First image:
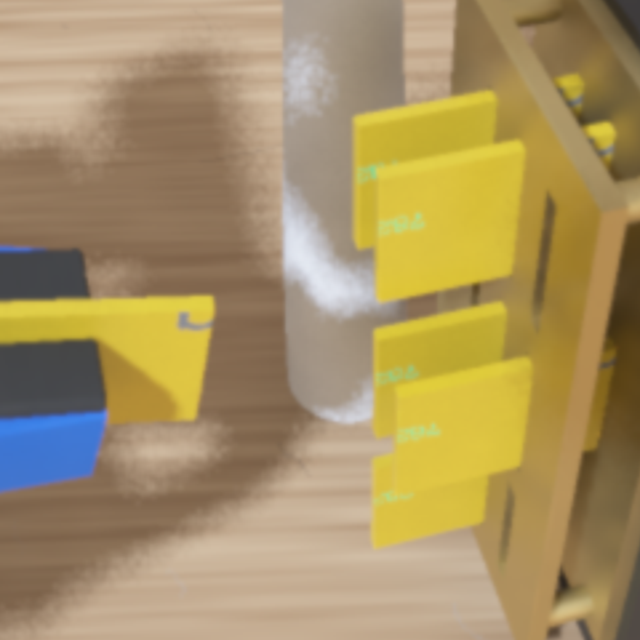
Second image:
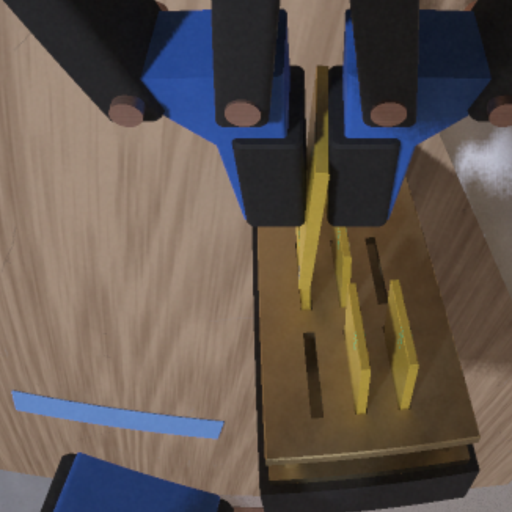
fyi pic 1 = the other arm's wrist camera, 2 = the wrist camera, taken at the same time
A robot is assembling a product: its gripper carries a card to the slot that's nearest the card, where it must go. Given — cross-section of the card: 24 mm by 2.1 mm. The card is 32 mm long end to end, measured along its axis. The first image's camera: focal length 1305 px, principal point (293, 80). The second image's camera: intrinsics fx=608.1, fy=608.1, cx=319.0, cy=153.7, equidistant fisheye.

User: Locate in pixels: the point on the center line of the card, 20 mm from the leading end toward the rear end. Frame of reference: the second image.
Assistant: (315, 166)

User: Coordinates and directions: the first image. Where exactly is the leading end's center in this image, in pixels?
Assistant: (204, 360)

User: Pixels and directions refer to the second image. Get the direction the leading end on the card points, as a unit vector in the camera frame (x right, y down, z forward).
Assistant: [-0.10, 0.68, 0.73]

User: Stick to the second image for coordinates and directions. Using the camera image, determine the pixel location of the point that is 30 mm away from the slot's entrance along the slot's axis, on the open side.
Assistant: (311, 297)

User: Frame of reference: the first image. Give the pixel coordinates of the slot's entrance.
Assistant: (542, 265)

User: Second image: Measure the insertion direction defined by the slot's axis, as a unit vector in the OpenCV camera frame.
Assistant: [0.00, 0.79, 0.62]

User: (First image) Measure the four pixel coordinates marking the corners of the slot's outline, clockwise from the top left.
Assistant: (547, 189), (556, 206), (538, 335), (530, 318)

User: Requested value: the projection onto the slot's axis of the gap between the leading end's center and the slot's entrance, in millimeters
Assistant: 44.8

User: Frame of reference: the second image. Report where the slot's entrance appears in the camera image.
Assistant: (312, 373)

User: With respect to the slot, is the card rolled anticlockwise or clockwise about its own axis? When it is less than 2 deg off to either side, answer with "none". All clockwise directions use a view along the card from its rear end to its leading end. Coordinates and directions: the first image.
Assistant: Clockwise

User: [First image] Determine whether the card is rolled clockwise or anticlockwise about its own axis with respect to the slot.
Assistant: Clockwise

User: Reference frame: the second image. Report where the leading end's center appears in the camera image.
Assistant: (305, 235)

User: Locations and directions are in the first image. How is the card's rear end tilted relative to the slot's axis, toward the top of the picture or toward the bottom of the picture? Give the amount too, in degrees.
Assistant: 10 deg up

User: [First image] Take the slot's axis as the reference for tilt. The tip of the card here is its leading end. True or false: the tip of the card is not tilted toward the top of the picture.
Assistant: True

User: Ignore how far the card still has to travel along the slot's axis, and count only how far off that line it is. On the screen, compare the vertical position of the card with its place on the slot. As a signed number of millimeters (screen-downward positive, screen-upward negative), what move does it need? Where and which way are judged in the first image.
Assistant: -2.7 mm

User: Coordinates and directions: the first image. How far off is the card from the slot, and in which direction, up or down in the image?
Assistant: 2.7 mm down

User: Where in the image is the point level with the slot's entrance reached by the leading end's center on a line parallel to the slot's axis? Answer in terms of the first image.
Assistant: (542, 287)

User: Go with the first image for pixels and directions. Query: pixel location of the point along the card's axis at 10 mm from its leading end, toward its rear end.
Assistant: (123, 363)

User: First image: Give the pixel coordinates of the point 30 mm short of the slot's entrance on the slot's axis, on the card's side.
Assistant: (317, 313)

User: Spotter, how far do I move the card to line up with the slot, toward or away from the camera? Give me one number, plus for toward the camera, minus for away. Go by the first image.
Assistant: +2.3 mm

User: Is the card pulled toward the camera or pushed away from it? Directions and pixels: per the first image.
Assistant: pushed

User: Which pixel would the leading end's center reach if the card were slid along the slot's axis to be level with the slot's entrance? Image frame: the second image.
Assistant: (309, 361)

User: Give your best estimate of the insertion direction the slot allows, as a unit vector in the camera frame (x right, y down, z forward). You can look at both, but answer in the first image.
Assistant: [0.97, -0.18, 0.16]

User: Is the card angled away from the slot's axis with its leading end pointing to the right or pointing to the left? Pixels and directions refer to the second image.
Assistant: Left

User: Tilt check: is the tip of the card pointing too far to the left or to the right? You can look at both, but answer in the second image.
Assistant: left
